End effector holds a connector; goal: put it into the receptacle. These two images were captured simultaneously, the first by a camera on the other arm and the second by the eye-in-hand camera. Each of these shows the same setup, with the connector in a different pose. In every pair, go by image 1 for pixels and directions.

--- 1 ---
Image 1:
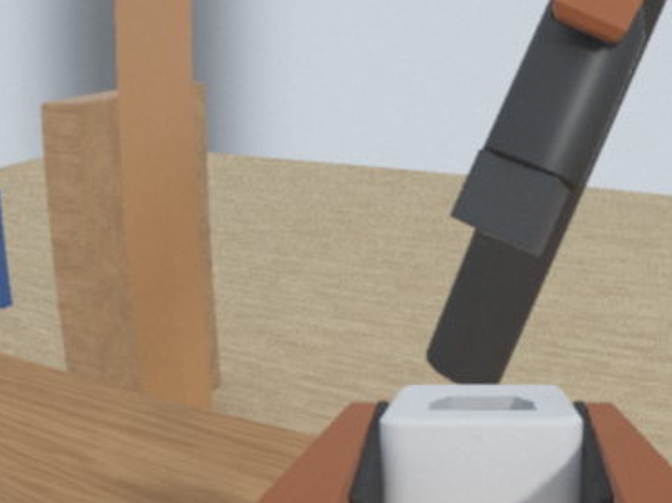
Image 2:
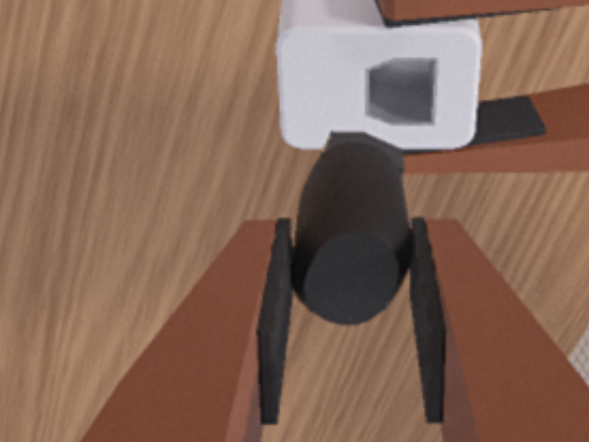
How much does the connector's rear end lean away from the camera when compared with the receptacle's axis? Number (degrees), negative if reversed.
0
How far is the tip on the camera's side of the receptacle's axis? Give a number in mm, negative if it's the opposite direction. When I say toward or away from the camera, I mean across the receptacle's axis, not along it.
-10.5
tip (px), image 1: (500, 238)

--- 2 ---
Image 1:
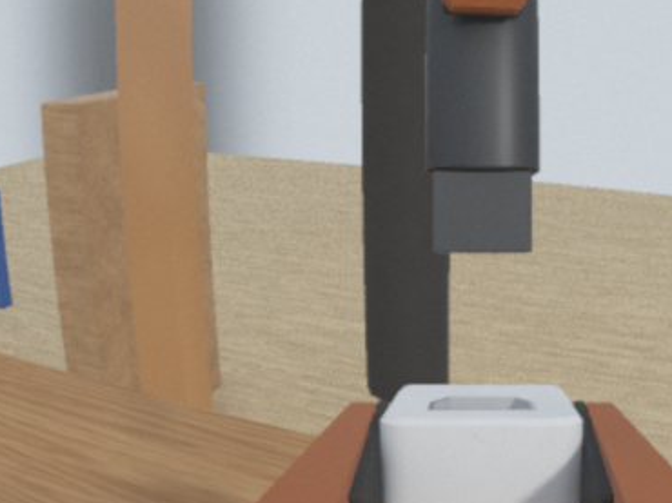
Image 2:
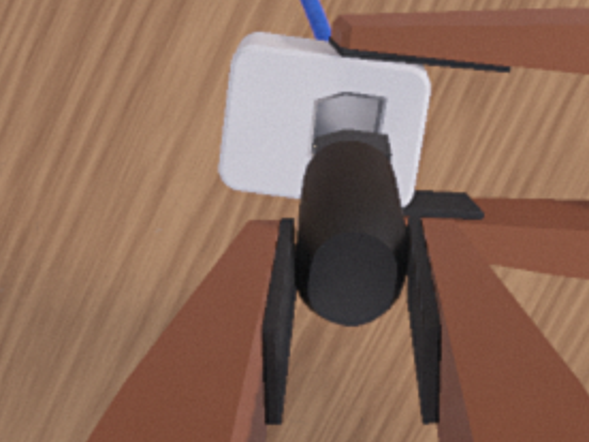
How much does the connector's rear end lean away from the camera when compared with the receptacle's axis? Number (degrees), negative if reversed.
-1
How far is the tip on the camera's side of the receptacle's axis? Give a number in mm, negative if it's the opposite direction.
0.0
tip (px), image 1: (482, 252)
